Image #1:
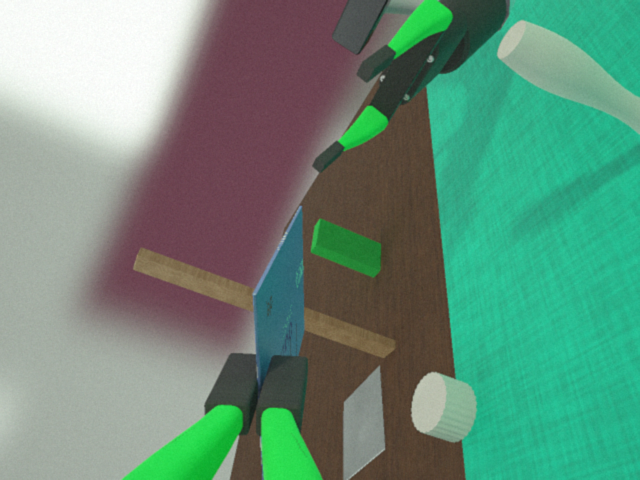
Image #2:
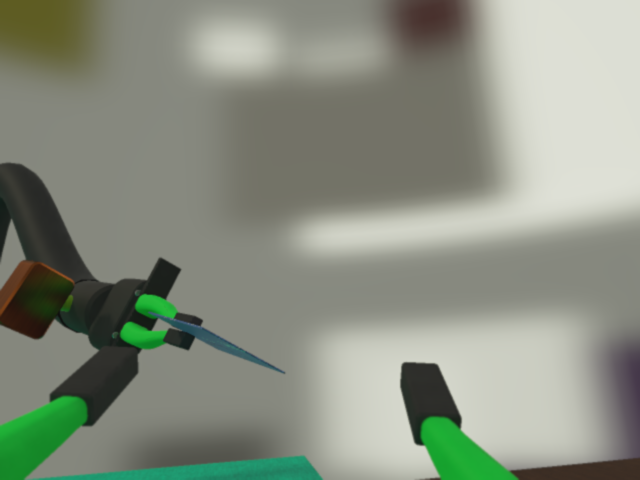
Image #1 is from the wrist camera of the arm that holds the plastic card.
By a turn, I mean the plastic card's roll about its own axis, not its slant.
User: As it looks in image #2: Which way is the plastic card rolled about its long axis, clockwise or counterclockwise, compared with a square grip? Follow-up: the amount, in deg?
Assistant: Clockwise, 2 deg
